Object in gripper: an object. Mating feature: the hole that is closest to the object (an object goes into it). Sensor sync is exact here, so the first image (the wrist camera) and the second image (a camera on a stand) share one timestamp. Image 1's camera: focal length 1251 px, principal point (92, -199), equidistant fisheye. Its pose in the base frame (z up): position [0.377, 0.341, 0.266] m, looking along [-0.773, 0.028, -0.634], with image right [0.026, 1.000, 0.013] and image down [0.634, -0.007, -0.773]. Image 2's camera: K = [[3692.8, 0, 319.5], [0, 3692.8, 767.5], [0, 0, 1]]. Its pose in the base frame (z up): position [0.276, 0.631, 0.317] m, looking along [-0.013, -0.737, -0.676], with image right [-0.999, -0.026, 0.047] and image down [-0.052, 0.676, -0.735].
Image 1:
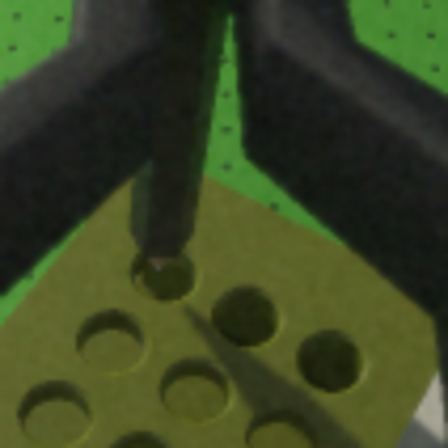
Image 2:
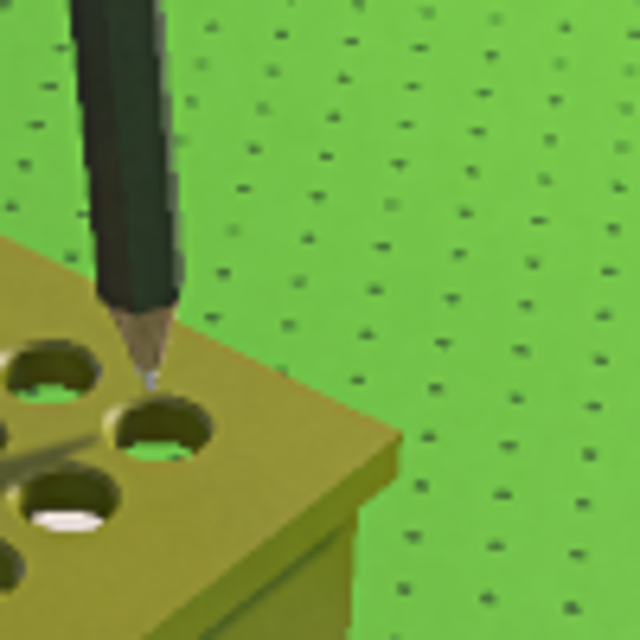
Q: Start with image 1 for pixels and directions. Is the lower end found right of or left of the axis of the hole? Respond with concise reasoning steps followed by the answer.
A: Lower end at (157, 266), hole at (166, 272)
Gap along the axis ≈ 3.5 mm
Pushed straight in, it lands at (155, 278)
Its miss has a component of 9.7 px left
Scale that way ≈ 7.0 px/mm
Offset = 9.7 / 7.0 = 1.4 mm
Answer: left
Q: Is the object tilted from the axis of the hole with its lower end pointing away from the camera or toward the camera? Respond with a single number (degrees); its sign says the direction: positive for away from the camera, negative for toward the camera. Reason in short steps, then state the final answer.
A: If it were straight, the object would be seen about 30° from end-on
It's seen about 24° from end-on
Its upper end leans 30 - 24 = 6° toward the camera, so its lower end points away from the camera
Answer: 6
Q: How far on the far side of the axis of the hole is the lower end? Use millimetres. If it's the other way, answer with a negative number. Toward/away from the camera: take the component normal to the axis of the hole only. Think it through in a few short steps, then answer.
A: Image 1: lower end at (157, 266), hole at (166, 272)
Image 2: lower end at (150, 386), hole at (158, 427)
Let g be the gap along the axis, d the offset away from image 1's camera, and s the offset to the right in image 1
s ≈ -1.4 mm
In image 1 it looks 0.7 mm out along the axis: 0.49 g + 0.87 d + 0.01 s = 0.7
In image 2 it looks 3.7 mm out along the axis: 0.79 g - 0.12 d - 0.59 s = 3.7
Solving: g = 3.5 mm, d = -1.1 mm
Answer: -1.1
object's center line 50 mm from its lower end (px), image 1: (179, 75)
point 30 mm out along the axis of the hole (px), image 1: (180, 156)
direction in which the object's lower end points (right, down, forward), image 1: [-0.01, 0.71, 0.70]
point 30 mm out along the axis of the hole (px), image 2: (164, 154)
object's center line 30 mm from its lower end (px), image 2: (125, 108)
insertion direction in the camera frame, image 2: [-0.05, 0.74, 0.68]
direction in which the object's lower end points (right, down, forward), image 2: [0.04, 0.74, 0.67]
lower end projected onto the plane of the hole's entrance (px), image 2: (150, 416)
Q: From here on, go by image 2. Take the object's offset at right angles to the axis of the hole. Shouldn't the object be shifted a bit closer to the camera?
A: Yes
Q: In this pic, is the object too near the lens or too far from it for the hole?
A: Too far
